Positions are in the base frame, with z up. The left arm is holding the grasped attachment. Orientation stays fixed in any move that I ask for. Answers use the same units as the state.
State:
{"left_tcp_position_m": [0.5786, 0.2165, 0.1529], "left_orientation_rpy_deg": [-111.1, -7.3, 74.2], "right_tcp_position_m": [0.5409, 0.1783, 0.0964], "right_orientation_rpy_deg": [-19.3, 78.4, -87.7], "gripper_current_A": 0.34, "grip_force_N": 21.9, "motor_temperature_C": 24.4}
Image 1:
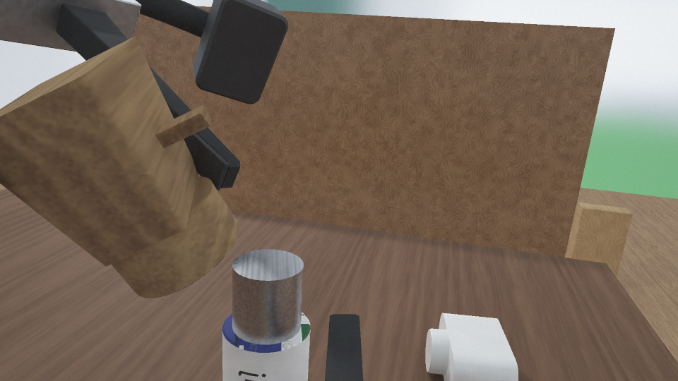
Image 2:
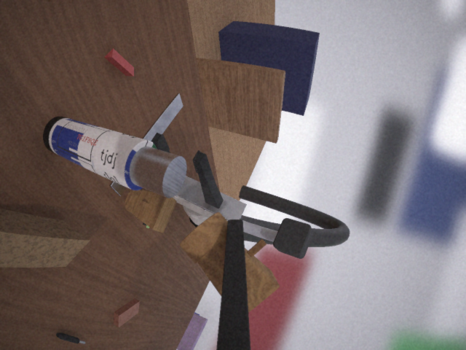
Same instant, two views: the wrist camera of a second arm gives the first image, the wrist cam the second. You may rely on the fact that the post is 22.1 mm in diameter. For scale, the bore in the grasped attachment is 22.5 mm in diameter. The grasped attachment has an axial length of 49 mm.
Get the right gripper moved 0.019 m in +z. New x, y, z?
[0.5409, 0.1783, 0.1154]
